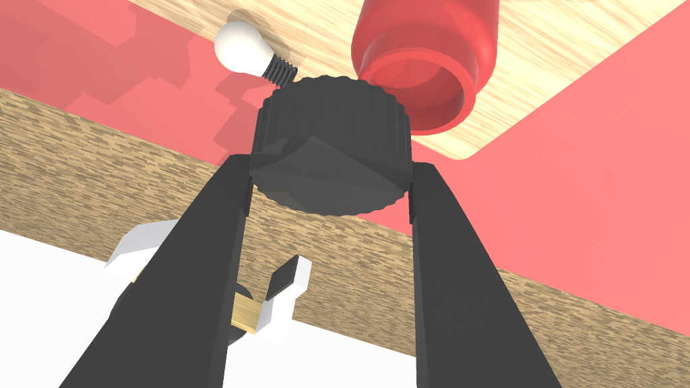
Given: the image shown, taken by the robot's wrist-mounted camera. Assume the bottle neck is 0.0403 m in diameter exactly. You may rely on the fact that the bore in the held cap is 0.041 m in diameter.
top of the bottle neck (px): [413, 98]
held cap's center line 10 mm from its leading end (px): [332, 156]
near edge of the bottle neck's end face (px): [429, 53]
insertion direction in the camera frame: [0.21, -0.83, 0.51]
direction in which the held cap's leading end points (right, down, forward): [0.03, -0.88, 0.48]
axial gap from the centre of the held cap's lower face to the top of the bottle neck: 22.8 mm
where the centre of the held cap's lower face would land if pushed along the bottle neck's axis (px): [349, 78]
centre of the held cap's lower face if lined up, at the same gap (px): [404, 150]
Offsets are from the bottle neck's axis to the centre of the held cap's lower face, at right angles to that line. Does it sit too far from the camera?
No.
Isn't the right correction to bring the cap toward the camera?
No
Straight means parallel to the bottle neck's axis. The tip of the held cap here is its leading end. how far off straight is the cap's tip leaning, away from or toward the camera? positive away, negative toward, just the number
-1.9°
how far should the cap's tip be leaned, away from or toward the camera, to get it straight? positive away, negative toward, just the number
+1.9°
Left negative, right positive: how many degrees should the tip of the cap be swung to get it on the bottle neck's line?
10.6°
